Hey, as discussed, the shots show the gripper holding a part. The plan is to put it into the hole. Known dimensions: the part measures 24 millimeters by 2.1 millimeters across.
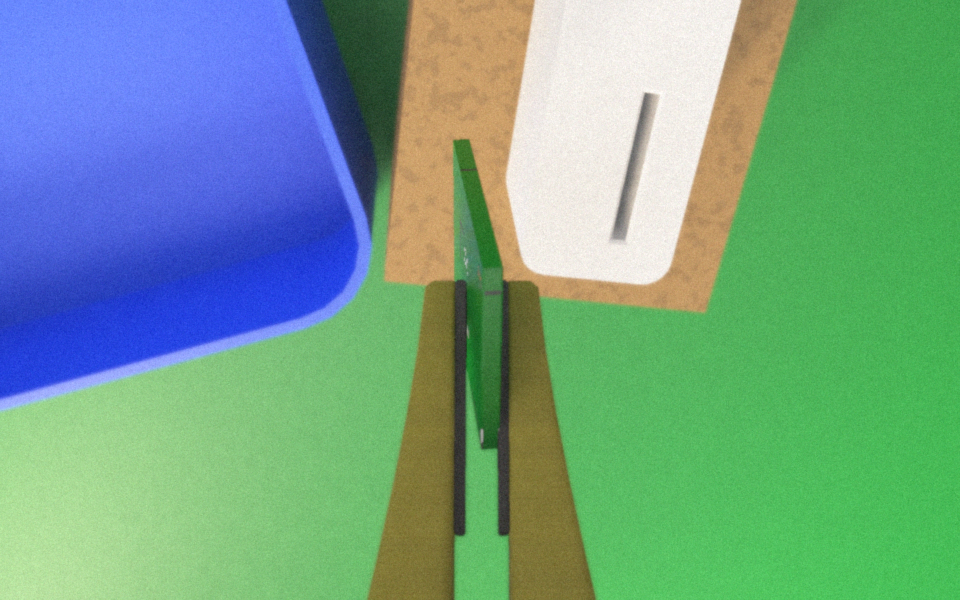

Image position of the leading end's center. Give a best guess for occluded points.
[461, 222]
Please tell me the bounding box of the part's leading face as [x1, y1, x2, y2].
[452, 138, 469, 298]
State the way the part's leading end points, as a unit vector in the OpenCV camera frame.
[-0.12, -0.55, 0.83]
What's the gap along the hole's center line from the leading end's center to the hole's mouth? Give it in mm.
20.5 mm
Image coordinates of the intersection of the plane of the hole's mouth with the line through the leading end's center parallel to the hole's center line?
[456, 165]
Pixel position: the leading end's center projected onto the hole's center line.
[664, 227]
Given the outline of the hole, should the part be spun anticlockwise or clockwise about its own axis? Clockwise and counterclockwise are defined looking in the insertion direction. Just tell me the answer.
clockwise
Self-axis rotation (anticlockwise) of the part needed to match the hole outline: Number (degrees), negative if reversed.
-8
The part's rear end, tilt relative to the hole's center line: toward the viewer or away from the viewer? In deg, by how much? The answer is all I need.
away, 5°
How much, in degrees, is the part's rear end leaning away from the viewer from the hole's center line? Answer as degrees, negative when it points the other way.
+5
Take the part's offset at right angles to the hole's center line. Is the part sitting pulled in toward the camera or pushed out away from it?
Pulled in toward the camera, 9.9 mm.
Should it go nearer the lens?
No
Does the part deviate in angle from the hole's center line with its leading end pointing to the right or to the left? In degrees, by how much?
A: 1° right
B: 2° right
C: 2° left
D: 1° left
C
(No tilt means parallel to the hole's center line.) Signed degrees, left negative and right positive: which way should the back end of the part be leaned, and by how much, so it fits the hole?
-2°
